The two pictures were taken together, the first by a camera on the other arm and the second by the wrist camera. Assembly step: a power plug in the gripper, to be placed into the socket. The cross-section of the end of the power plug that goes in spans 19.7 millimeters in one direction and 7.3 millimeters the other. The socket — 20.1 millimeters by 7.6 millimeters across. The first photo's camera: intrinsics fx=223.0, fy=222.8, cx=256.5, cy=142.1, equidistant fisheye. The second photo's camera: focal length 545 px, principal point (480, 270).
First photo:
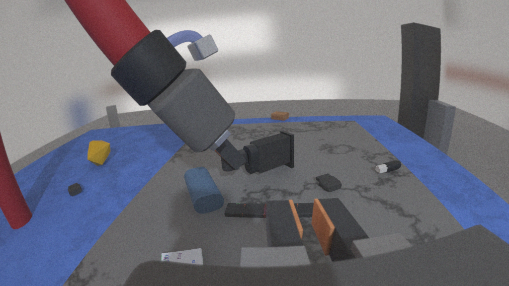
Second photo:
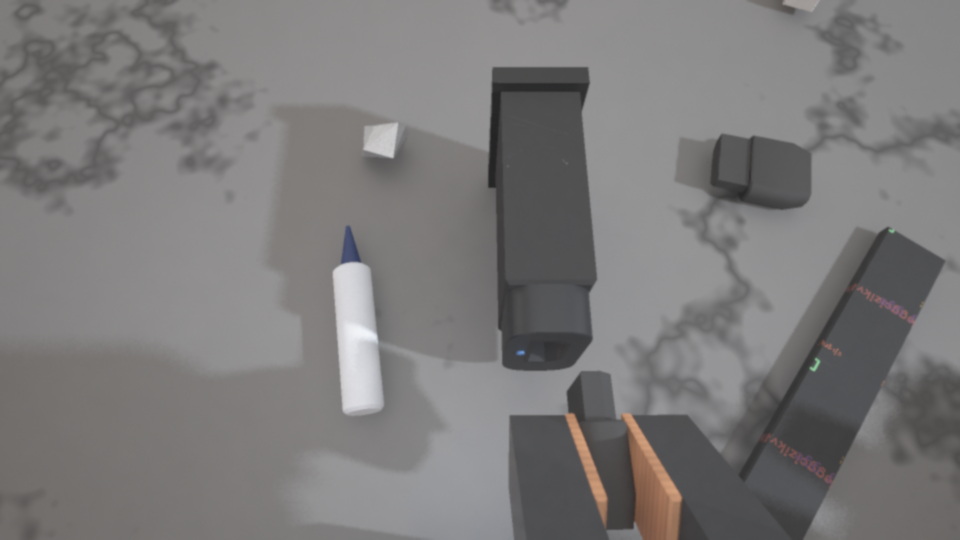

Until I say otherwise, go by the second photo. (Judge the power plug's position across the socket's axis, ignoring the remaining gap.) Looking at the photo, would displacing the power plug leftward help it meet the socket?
Yes
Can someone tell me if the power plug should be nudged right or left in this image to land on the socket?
It should be nudged left.
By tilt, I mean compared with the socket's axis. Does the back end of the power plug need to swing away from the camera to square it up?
Yes
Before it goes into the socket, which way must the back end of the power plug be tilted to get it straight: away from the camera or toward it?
The back end must be tilted 1.7° away from the camera.
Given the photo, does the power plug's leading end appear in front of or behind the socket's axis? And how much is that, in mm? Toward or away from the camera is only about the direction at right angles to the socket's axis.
6.4 mm in front
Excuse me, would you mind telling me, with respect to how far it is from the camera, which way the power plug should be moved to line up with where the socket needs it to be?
Farther from the camera
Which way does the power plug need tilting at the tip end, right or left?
Right
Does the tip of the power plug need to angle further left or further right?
Further right
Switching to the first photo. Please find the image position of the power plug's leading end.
(244, 157)
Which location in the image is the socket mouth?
(247, 158)
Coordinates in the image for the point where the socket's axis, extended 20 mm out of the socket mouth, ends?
(234, 162)
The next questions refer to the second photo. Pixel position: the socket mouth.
(546, 352)
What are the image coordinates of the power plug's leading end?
(588, 380)
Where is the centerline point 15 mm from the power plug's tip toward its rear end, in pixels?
(595, 448)
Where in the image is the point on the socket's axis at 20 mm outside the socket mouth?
(550, 434)
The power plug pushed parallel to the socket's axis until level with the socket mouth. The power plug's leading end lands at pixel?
(585, 344)
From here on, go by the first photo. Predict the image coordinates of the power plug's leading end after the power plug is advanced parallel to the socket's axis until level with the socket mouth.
(250, 155)
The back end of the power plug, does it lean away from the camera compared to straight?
No
